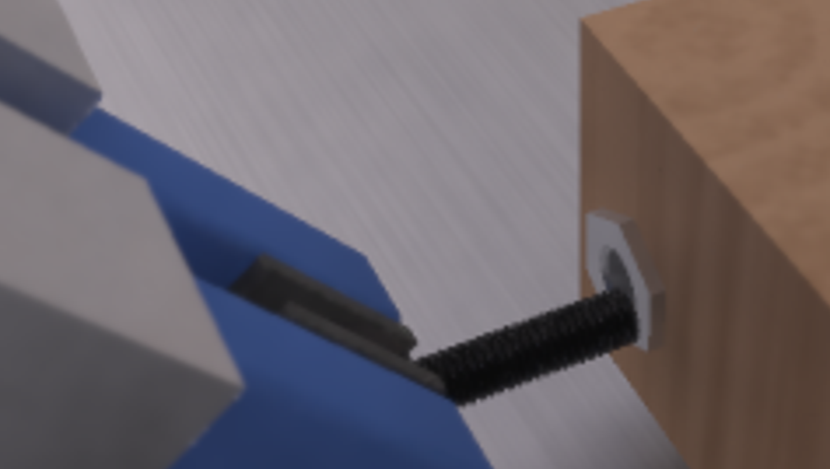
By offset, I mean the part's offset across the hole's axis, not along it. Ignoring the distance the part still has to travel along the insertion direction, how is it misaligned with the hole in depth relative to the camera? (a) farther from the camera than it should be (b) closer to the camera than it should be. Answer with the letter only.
b

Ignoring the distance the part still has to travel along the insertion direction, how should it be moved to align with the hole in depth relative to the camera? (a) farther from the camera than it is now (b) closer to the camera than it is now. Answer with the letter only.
a

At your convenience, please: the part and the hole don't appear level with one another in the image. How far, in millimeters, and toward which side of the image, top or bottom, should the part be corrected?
Toward the top, 3.4 mm

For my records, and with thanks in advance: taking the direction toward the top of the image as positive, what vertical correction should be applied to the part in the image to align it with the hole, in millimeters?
+3.4 mm
